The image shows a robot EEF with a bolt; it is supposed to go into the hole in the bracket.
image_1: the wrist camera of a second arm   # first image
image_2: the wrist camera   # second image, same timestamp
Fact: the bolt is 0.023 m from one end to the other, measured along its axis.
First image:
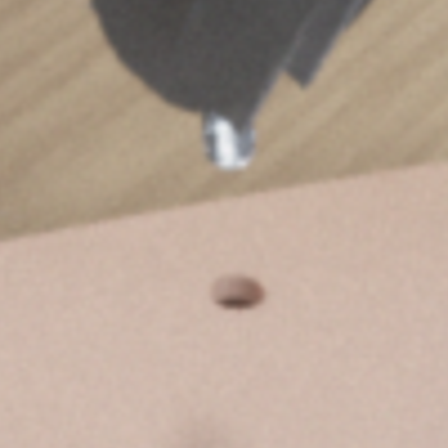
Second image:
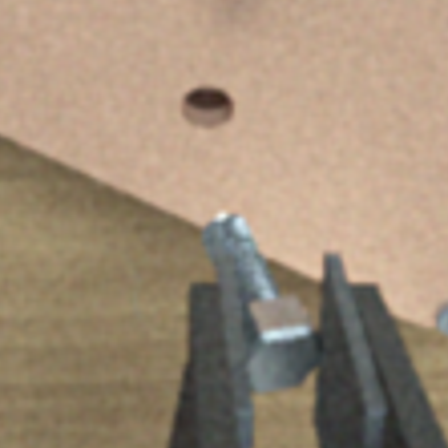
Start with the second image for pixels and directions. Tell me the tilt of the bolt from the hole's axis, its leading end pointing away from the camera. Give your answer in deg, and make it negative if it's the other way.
5

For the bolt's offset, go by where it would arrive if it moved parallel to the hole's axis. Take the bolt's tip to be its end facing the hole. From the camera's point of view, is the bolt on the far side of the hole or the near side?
The far side

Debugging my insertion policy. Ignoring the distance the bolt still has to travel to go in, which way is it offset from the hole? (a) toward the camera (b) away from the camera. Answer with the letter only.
b

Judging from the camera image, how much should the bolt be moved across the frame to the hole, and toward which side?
2.5 mm toward the left

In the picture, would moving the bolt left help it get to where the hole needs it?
Yes
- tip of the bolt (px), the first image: (229, 149)
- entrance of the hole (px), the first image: (236, 292)
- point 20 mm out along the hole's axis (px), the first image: (249, 152)
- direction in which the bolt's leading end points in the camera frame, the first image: [0.11, 0.43, 0.89]
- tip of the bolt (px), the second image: (224, 231)
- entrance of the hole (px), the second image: (207, 107)
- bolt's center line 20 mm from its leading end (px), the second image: (275, 346)
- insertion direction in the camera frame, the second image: [0.05, -0.76, 0.64]
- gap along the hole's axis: 21.1 mm
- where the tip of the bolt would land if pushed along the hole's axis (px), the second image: (226, 114)
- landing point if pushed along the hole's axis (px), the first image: (216, 298)
